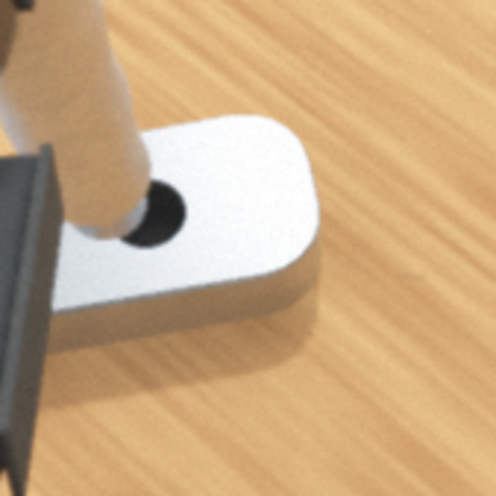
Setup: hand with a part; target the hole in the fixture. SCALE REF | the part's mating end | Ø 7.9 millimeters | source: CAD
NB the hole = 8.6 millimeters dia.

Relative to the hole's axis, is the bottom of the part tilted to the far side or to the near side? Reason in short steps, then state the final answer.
If it were straight, the part would be seen about 30° from end-on
It's seen about 25° from end-on
Its top leans 30 - 25 = 5° to the near side, so its bottom points to the far side
So: Far side
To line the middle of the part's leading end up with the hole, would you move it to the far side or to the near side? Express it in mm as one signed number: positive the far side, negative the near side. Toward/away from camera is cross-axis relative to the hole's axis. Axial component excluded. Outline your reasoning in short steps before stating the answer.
Bottom at (106, 205), hole at (147, 213)
Gap along the axis ≈ 21.1 mm
Pushed straight in, it lands at (134, 297)
Its miss has a component of 77.9 px to the near side
Scale that way ≈ 7.92 px/mm
Offset = 77.9 / 7.92 = 9.8 mm
So: 9.8
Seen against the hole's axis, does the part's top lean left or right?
Left
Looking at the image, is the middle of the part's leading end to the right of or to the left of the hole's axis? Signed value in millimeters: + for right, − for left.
-3.9
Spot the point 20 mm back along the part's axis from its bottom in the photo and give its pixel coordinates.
(67, 110)
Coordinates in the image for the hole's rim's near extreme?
(156, 245)
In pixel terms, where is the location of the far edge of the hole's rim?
(138, 182)
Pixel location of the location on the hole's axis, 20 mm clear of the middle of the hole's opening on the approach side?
(124, 118)
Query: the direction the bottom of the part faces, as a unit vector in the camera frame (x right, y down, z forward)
[0.05, 0.37, 0.93]
